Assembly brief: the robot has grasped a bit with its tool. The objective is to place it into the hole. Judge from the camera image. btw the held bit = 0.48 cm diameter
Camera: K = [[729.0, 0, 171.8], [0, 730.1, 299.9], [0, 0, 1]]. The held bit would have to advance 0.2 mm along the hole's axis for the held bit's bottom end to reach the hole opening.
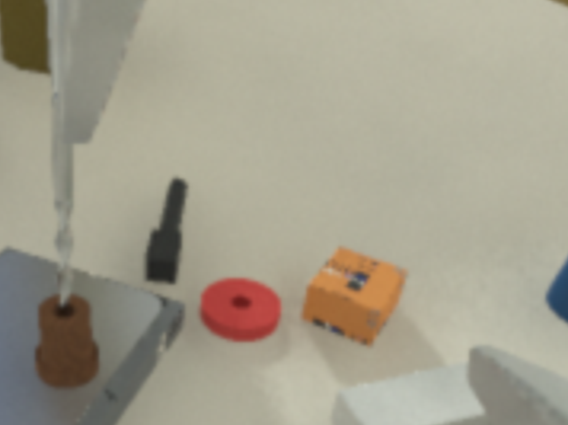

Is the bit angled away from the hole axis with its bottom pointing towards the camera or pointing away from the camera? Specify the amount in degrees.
1° towards
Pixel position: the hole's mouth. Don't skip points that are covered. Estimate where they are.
[64, 310]
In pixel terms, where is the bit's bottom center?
[64, 301]
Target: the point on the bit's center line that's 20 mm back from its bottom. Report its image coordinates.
[63, 241]
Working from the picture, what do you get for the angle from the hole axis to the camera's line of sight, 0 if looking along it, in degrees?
51
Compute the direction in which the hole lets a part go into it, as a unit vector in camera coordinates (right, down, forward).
[-0.05, 0.78, 0.63]
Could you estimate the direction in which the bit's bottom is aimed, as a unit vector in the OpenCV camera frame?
[-0.08, 0.79, 0.61]
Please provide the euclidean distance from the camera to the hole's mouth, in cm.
20.4 cm
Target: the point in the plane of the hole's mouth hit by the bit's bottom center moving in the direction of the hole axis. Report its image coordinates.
[64, 302]
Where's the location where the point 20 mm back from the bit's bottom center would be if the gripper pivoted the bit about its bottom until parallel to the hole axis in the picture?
[60, 242]
